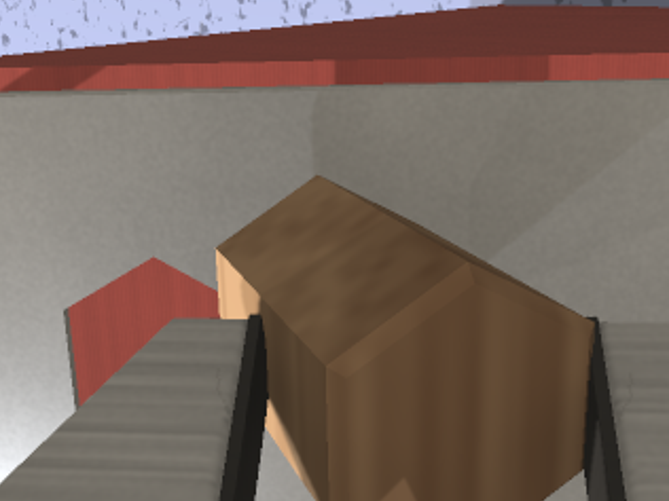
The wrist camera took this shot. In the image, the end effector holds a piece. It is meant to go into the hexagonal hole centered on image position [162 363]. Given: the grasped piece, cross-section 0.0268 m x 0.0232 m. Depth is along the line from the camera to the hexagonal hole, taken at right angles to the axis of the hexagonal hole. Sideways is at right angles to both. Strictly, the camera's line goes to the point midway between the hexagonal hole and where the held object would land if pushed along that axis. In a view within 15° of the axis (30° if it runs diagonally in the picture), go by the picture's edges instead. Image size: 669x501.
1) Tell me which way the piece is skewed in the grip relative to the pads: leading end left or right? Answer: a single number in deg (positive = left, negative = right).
25
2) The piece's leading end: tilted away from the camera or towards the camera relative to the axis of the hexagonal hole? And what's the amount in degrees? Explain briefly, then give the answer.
Leading end at [317, 289]
30 mm back along its center line: [433, 393]
If it were straight, that would be at [282, 404]
The difference has a component of 62.4 px towards the camera
At about 10.83 px/mm, that's 62.4 / 10.83 = 5.8 mm
Its back end leans asin(5.8 / 30) = 11° that way, so its leading end points away from the camera
Answer: Away, 11°
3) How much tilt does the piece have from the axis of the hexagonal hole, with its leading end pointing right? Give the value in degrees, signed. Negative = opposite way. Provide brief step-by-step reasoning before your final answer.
Leading end at [317, 289]
30 mm back along its center line: [433, 393]
If it were straight, that would be at [282, 404]
The difference has a component of 132.0 px right
At about 11.76 px/mm, that's 132.0 / 11.76 = 11.2 mm
Its back end leans asin(11.2 / 30) = 22° that way, so its leading end points left
Answer: -22
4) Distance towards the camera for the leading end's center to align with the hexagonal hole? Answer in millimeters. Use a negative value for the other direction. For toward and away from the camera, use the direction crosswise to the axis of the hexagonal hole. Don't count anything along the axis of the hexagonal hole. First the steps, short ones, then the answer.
Leading end at [317, 289], hexagonal hole at [162, 363]
Gap along the axis ≈ 6.4 mm
Pushed straight in, it lands at [322, 272]
Its miss has a component of 151.1 px towards the camera
Scale that way ≈ 7.6 px/mm
Offset = 151.1 / 7.6 = 19.9 mm
Answer: -19.9
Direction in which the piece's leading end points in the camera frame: [-0.31, -0.31, 0.90]
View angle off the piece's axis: 26°
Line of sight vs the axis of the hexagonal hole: 27°
